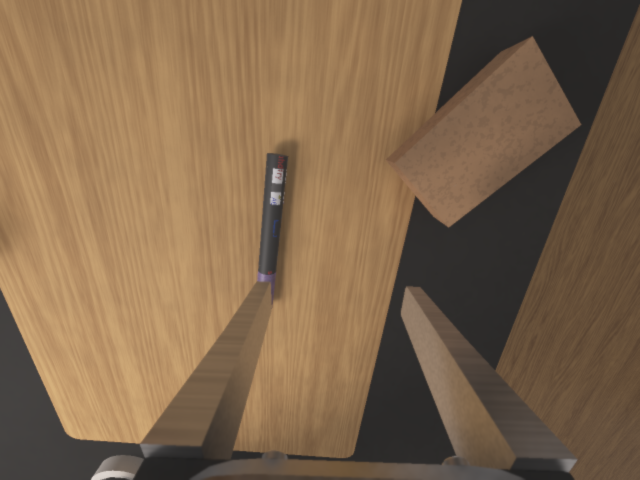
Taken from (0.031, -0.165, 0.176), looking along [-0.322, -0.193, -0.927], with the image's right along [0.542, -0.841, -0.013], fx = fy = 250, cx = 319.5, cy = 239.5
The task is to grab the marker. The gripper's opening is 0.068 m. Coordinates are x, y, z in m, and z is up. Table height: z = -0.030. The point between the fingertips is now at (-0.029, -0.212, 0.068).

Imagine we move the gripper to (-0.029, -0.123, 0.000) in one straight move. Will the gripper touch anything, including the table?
No

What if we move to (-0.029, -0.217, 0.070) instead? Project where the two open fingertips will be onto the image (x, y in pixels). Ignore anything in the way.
(279, 302) and (412, 307)

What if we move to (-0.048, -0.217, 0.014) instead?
(277, 274) and (369, 277)
